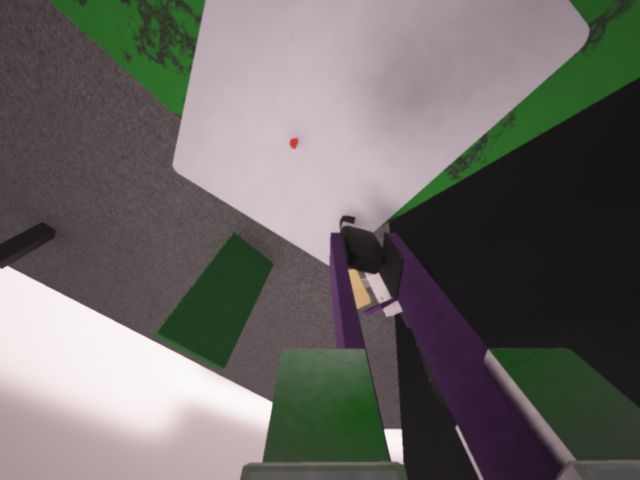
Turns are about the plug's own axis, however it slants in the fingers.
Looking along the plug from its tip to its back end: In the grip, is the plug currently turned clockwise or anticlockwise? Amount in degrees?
16° anticlockwise
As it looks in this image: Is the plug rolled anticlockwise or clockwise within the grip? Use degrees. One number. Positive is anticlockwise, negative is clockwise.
-16
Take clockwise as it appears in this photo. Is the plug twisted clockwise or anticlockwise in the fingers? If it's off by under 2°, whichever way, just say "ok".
Clockwise
